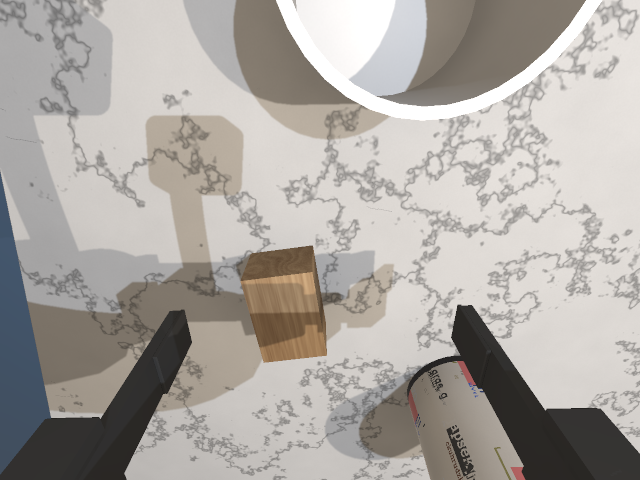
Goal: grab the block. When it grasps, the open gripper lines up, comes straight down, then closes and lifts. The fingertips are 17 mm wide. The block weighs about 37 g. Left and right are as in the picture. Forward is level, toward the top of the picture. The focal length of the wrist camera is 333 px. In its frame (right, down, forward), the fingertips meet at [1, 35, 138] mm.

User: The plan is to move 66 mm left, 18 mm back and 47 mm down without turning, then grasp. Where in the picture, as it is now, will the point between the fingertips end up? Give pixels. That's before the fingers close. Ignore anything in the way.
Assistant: [203, 295]

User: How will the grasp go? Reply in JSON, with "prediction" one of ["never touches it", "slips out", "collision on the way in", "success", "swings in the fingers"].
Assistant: {"prediction": "collision on the way in"}

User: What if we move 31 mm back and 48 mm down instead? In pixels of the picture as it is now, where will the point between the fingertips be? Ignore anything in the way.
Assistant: [320, 312]

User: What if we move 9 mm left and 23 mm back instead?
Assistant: [301, 364]

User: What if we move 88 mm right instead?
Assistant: [532, 322]

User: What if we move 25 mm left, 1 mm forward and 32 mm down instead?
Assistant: [271, 279]

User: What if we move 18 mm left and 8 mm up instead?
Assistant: [276, 337]

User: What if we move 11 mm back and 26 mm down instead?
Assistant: [320, 307]

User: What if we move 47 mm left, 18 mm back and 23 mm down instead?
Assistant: [226, 322]

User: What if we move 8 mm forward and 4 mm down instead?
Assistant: [321, 303]
